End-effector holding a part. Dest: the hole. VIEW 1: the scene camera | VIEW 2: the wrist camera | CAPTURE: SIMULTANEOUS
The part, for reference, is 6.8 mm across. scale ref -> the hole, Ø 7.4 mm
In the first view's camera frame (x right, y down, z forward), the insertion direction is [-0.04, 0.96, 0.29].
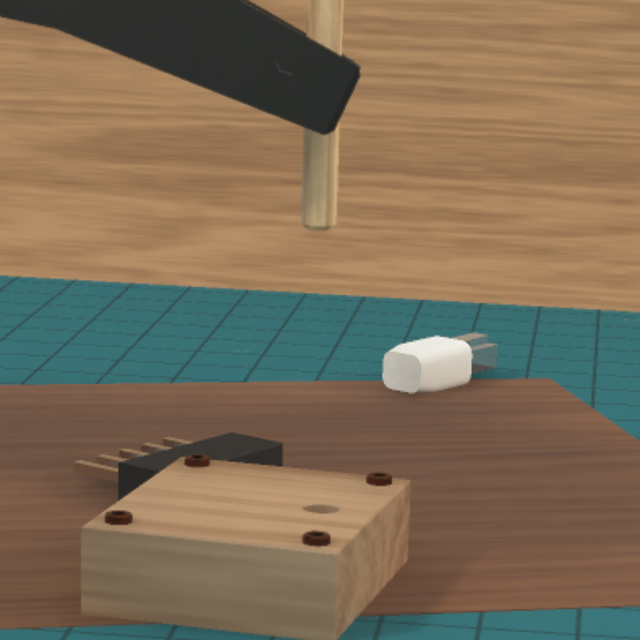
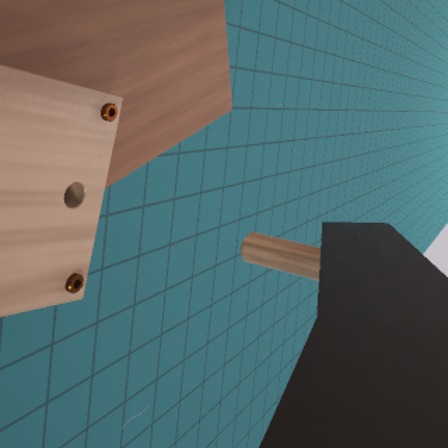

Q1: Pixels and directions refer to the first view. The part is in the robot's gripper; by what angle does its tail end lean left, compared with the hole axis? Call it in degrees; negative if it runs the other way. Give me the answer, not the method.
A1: 0
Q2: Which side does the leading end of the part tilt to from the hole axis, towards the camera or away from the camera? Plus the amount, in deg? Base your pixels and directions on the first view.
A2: 0°
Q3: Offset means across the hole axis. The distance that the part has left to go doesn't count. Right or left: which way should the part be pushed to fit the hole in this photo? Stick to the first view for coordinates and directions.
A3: It should be pushed to the right.
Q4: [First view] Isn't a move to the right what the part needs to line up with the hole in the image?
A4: Yes
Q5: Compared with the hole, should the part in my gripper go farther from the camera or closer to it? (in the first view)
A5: It should go farther from the camera.
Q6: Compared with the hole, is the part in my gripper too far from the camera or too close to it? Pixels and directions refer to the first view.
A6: It's too close to the camera.
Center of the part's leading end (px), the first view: (318, 229)
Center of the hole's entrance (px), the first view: (321, 508)
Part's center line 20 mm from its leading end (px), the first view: (321, 123)
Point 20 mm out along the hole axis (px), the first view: (324, 409)
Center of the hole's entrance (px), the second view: (75, 195)
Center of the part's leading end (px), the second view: (245, 245)
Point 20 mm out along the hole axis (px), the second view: (132, 208)
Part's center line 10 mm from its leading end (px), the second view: (284, 255)
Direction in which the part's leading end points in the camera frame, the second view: [-0.91, -0.12, 0.40]
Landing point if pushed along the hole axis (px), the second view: (68, 202)
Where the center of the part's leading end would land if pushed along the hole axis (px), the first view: (309, 509)
